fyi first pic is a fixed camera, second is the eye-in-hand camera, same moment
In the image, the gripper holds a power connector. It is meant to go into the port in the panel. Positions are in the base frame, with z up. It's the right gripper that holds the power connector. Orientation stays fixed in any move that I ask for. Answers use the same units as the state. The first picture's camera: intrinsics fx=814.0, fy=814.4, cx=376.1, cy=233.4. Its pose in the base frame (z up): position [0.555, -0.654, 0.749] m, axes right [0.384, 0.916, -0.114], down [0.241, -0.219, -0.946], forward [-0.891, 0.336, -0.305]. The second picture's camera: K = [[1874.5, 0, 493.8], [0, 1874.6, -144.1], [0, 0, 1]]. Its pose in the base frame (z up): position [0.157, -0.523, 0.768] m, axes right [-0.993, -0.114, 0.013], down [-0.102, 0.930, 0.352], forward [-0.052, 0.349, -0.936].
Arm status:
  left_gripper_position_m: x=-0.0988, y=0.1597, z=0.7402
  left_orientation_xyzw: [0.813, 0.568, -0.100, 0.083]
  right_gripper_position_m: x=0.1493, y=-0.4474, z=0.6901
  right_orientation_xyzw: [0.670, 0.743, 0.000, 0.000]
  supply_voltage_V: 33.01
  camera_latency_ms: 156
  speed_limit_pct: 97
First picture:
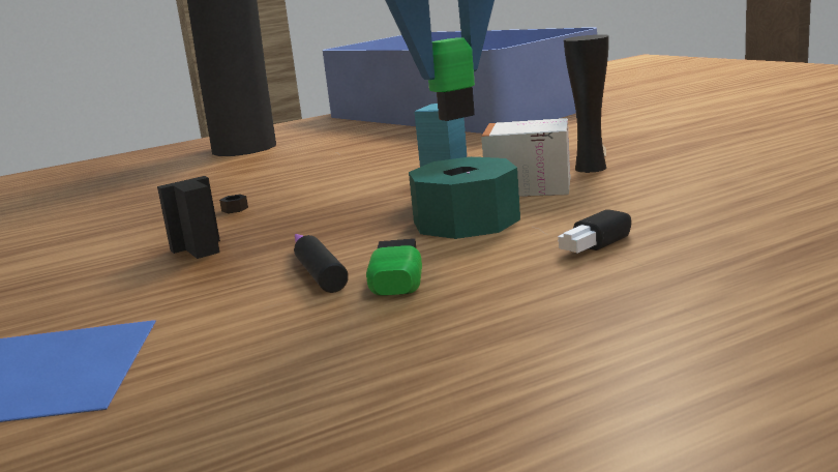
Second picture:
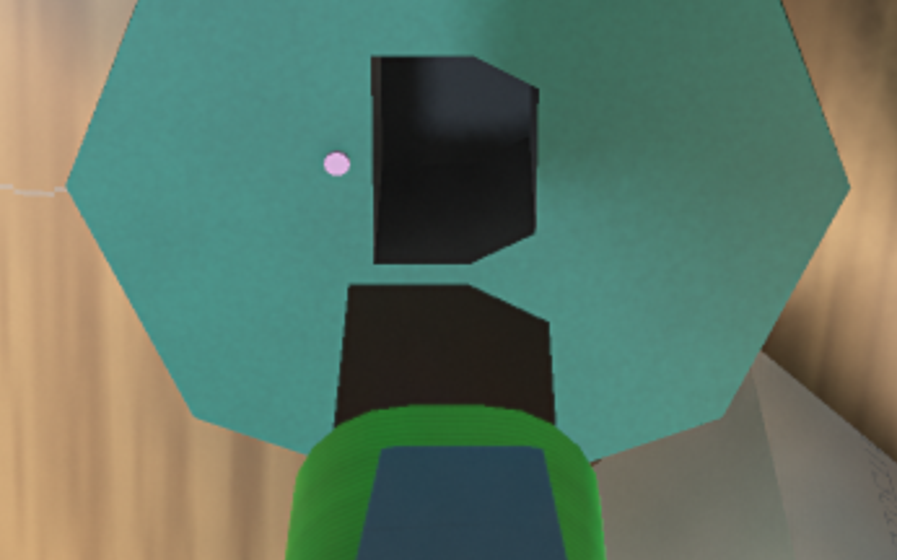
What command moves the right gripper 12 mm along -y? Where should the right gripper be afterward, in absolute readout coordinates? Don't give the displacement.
x=0.1493, y=-0.4594, z=0.6901

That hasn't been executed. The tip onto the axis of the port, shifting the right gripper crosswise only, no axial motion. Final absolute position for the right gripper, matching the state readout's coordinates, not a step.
x=0.1492, y=-0.4475, z=0.6901
